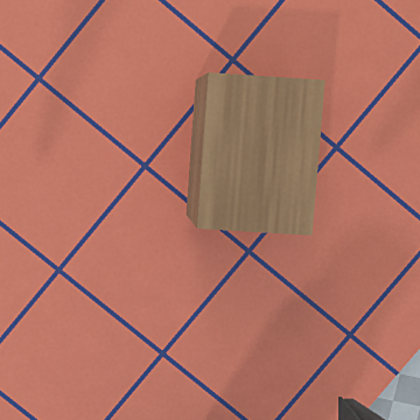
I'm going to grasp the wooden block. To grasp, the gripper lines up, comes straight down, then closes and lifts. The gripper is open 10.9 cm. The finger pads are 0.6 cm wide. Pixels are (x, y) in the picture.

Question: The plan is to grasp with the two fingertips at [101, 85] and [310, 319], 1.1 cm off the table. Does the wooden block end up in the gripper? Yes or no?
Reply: No
